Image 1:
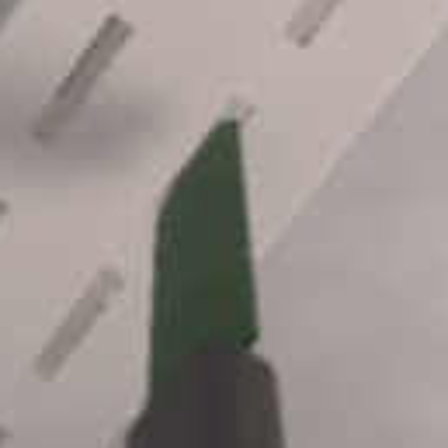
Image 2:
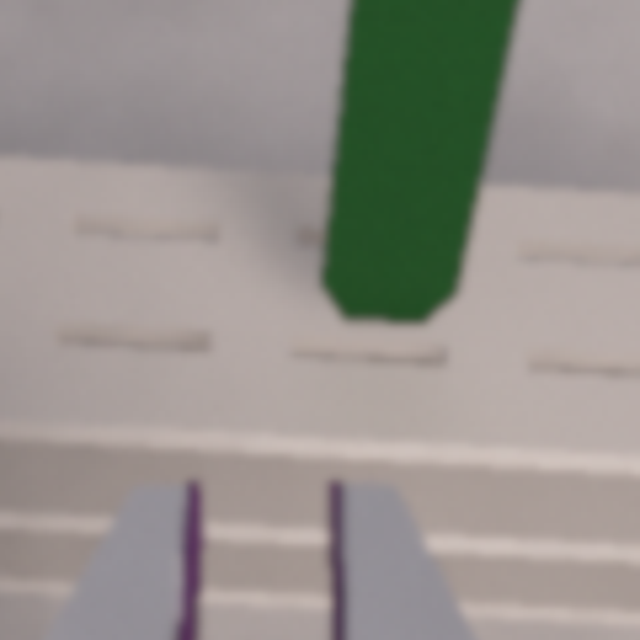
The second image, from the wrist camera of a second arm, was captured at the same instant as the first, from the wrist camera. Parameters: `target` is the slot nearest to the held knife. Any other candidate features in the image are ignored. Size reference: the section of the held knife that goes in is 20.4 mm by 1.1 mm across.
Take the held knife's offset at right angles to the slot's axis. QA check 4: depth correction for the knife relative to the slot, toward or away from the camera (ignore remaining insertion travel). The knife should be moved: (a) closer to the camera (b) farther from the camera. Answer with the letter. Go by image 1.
b
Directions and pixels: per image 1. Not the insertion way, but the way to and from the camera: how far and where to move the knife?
2.8 mm farther from the camera
